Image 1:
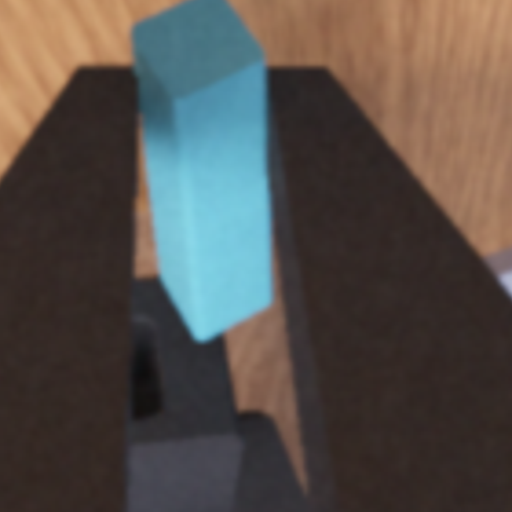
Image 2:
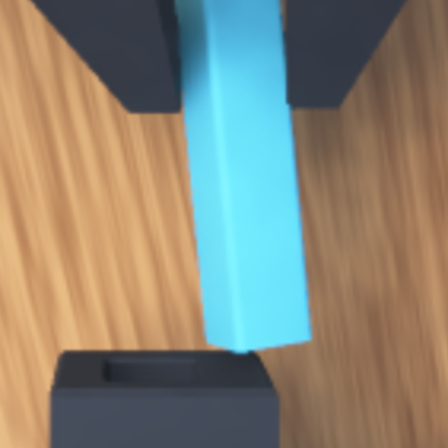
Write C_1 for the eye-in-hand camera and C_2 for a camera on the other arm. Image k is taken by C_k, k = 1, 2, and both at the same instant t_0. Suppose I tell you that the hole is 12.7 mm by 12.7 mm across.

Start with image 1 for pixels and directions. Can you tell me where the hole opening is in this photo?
(111, 369)
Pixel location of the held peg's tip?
(215, 285)
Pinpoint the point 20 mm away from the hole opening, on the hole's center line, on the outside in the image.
(113, 297)
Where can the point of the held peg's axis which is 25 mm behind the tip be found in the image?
(207, 182)
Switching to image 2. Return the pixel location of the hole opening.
(152, 369)
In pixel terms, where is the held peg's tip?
(258, 340)
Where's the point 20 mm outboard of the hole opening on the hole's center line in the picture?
(153, 223)
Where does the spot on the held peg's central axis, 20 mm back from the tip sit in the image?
(245, 202)
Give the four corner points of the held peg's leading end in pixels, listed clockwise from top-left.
(203, 341), (276, 329), (315, 339), (238, 352)
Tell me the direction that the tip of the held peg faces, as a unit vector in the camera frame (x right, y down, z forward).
[0.10, 0.99, 0.05]
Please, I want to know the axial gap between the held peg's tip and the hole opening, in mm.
2.0
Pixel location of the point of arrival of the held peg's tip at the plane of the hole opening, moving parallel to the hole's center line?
(258, 354)
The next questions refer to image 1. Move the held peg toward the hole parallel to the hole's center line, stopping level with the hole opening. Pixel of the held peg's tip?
(214, 292)
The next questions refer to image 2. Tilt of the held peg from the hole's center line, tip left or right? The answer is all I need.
right
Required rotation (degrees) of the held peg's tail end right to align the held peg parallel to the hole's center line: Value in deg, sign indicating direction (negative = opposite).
6
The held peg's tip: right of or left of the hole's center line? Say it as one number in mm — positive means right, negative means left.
14.6
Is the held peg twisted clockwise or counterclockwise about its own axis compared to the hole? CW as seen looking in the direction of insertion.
counterclockwise
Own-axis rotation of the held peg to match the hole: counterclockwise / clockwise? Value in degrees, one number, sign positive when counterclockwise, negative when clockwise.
-20
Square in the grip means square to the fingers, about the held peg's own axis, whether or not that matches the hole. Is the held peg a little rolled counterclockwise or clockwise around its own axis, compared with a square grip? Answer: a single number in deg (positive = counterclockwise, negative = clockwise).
28
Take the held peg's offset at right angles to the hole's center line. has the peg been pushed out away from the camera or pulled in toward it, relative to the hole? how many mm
pushed out away from the camera, 10.0 mm
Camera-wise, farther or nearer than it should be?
Farther
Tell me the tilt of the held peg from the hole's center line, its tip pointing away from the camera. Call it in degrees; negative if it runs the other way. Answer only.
-3
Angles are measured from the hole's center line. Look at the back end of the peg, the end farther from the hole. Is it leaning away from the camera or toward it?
Away
